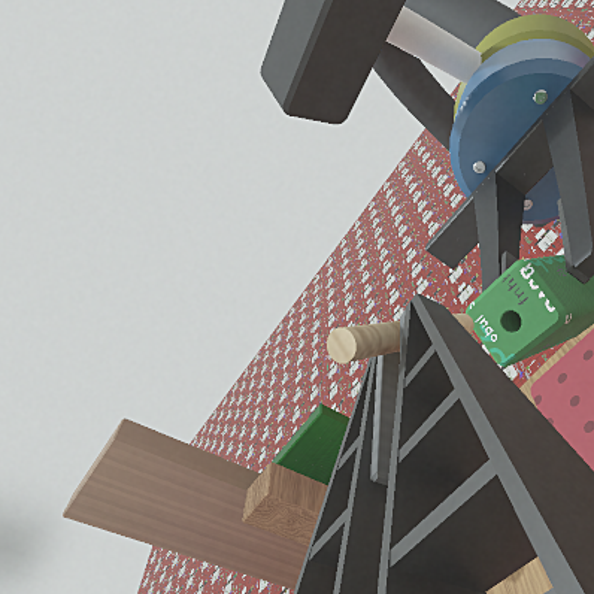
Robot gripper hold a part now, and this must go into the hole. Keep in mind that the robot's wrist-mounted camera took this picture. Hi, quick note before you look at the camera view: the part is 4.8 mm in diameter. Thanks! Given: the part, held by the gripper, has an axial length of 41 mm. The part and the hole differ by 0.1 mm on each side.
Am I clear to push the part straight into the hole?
No. Swing the part's tail end 2.2° down in the image and 11.2° away from the camera, pivoting on its tip. Shift the part 2.1 mm down in the image and 1.3 mm towards the camera. Then push it straight in.
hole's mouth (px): x=510, y=321
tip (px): x=462, y=325
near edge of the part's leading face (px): x=473, y=322
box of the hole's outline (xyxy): [500, 310, 521, 332]
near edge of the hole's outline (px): x=520, y=318
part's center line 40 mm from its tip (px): x=344, y=345
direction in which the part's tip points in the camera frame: [0.49, -0.07, 0.87]
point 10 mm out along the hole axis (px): x=487, y=328
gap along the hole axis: 16.5 mm
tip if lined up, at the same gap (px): x=471, y=333
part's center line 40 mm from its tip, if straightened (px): x=308, y=368
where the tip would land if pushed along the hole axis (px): x=503, y=313
